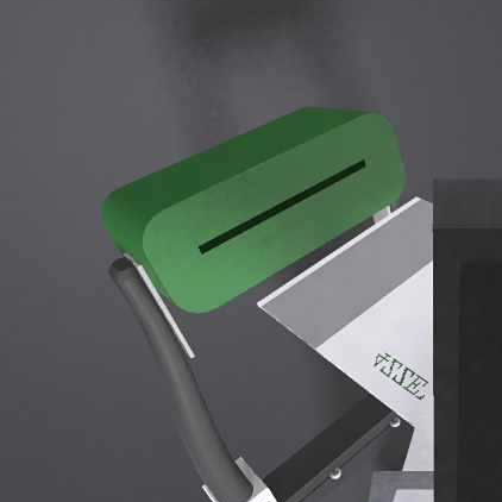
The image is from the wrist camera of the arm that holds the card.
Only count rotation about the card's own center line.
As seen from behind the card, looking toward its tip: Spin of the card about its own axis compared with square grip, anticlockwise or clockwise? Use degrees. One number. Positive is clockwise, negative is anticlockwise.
-20
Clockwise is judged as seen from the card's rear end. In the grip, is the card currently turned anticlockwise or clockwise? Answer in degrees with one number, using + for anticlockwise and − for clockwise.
20
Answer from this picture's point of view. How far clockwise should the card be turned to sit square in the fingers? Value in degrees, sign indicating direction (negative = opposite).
20
